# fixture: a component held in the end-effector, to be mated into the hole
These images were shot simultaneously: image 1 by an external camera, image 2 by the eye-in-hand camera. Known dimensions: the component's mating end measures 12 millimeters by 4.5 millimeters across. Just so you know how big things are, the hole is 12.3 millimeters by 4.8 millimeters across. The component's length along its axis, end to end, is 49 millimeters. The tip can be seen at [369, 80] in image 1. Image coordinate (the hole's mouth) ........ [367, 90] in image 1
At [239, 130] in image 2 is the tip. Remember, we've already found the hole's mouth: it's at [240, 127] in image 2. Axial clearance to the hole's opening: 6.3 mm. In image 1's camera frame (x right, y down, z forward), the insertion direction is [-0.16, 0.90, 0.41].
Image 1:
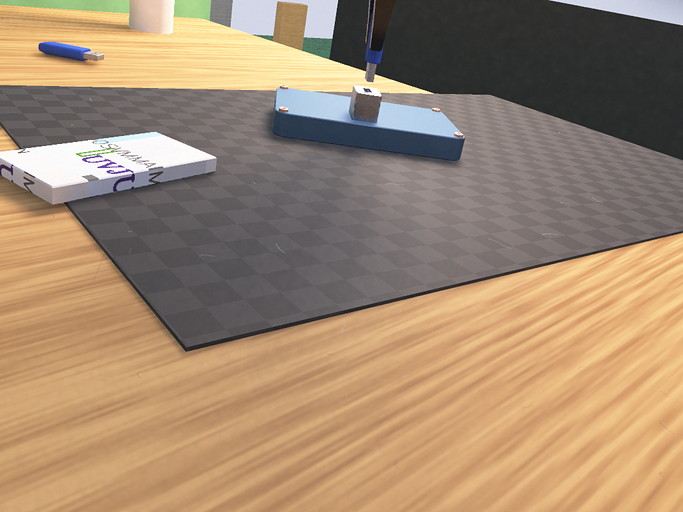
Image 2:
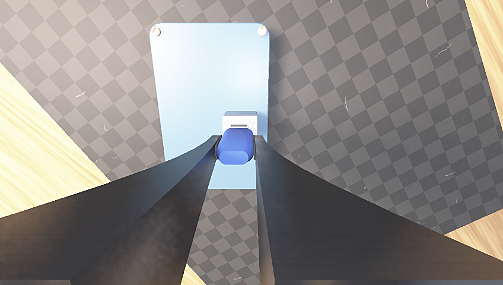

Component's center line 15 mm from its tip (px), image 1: [373, 56]
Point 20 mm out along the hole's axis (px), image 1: [372, 59]
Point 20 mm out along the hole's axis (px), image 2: [238, 135]
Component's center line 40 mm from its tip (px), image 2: [235, 151]
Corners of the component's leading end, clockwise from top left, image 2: [230, 126], [248, 126], [248, 133], [230, 133]
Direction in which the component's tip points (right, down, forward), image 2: [0.00, -0.30, 0.96]
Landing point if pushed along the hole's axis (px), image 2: [240, 127]
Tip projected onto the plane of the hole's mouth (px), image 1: [367, 90]

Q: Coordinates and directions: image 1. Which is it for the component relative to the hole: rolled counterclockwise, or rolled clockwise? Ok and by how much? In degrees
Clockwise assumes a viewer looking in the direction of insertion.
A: 0 degrees
